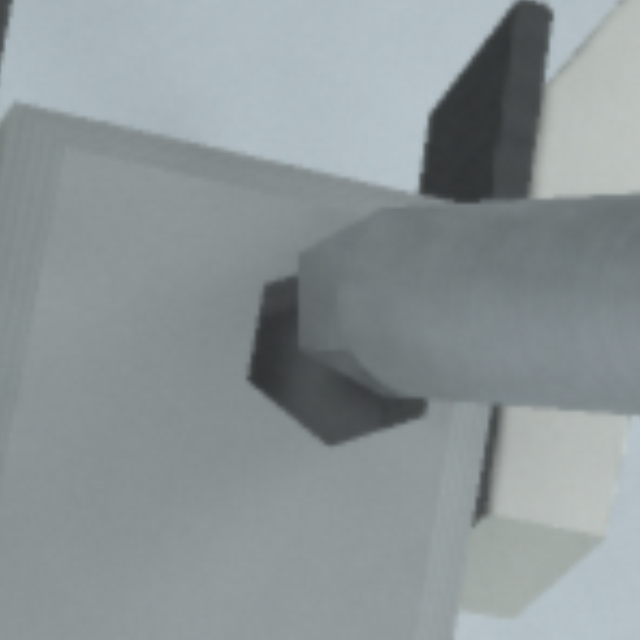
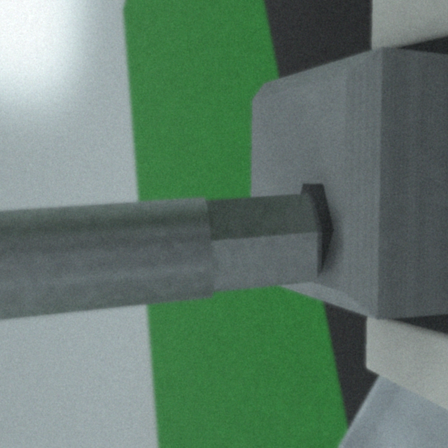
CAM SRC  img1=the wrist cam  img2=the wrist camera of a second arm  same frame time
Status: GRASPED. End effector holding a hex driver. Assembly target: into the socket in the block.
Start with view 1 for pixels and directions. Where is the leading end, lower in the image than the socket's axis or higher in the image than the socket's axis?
Higher
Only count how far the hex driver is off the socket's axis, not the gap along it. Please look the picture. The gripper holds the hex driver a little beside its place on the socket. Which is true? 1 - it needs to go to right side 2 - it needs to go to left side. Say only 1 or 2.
2
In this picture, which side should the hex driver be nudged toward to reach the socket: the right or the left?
It should be nudged toward the left.
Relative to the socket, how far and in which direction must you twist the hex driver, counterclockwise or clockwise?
Twist it 12.5° clockwise.
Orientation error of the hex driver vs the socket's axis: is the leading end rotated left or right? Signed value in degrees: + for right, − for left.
-3.5
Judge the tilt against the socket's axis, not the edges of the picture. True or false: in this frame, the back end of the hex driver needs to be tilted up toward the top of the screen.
True
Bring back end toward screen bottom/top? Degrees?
Toward screen top, 12.0°
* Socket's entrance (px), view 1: (345, 350)
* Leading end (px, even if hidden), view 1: (378, 301)
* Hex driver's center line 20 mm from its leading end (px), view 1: (503, 303)
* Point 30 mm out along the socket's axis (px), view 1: (507, 211)
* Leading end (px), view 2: (313, 238)
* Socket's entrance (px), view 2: (312, 226)
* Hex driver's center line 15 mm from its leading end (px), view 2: (151, 252)
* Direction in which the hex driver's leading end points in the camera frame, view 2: [0.95, -0.07, 0.30]
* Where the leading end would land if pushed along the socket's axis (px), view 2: (322, 238)
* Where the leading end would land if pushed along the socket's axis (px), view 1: (373, 306)
